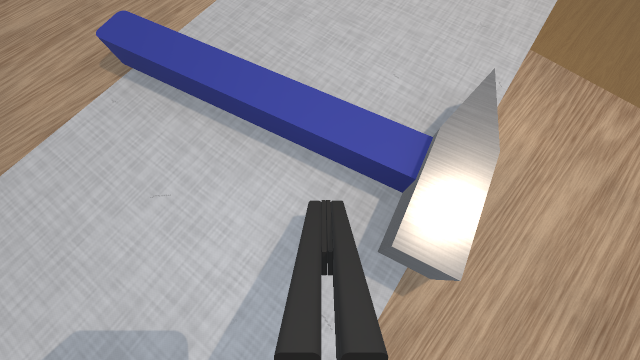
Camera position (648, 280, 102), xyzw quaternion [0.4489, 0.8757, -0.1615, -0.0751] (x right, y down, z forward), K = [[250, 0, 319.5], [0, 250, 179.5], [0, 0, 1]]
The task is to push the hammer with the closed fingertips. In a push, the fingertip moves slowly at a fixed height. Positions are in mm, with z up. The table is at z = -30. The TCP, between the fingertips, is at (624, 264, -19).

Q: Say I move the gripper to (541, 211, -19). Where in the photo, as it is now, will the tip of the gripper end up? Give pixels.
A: (333, 58)

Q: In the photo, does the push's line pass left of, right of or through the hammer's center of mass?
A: Left of it

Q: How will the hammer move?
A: It slides, and turns clockwise by about 40° (seen from above).

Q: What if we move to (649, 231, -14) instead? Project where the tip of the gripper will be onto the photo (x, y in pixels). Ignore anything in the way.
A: (240, 211)

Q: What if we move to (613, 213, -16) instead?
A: (261, 139)

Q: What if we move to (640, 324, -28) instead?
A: (412, 319)

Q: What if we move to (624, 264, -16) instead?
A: (326, 209)

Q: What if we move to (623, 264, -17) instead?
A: (326, 209)
